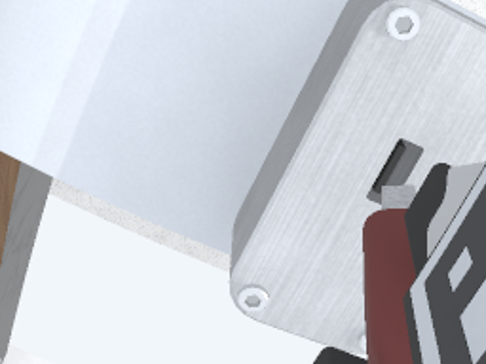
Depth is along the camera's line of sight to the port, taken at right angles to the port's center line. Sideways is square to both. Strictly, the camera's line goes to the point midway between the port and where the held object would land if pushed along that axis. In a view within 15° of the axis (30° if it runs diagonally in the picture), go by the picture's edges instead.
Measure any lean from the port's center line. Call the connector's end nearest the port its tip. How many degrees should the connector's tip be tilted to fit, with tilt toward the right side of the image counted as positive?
-5°
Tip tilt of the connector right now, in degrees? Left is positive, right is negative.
-5°
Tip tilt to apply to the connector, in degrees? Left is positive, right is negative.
+5°
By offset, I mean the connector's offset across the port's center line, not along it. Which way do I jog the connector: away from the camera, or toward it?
away
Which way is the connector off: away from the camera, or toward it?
toward
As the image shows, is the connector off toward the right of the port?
No
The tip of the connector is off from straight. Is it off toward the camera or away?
away
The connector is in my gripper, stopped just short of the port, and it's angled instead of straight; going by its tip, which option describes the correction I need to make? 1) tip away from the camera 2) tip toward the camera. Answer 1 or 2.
2
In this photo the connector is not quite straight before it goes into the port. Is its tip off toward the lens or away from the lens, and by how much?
Away from the lens, 3°
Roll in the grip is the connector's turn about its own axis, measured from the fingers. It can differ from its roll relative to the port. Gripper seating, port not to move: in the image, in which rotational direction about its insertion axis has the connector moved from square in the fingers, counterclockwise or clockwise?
Counterclockwise
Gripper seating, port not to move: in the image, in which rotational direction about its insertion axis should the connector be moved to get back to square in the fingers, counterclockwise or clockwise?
Clockwise
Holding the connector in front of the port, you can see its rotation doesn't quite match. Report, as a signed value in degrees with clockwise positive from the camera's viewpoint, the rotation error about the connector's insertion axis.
-29 degrees
